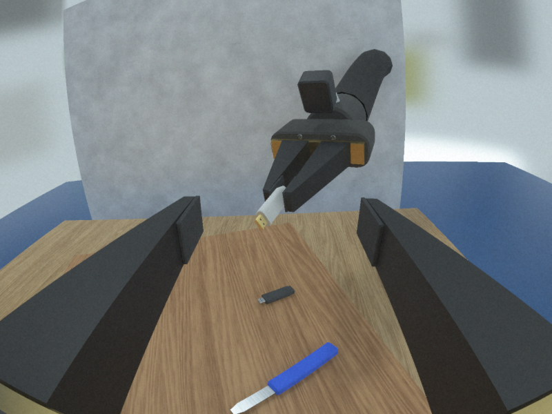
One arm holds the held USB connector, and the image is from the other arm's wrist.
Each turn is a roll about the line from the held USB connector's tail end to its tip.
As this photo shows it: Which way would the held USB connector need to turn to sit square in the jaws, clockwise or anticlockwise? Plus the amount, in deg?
27 degrees clockwise

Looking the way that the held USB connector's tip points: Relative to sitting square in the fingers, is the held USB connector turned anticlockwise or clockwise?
clockwise

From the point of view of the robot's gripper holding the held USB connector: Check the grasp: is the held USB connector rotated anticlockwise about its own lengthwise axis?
no

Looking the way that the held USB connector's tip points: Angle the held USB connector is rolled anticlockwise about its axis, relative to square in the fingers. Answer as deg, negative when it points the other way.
-27
